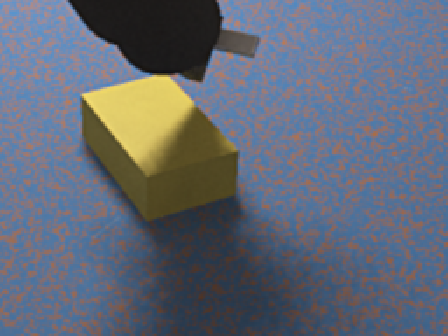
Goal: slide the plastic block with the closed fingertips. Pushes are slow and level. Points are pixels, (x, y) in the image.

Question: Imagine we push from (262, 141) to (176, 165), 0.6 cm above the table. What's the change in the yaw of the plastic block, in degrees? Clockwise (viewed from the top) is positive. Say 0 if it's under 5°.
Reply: 47
